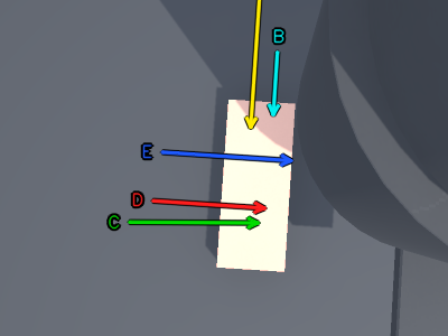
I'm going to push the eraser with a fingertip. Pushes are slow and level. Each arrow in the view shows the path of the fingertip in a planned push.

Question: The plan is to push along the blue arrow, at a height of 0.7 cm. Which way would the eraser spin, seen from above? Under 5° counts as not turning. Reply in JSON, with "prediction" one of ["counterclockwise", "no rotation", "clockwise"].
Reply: {"prediction": "clockwise"}
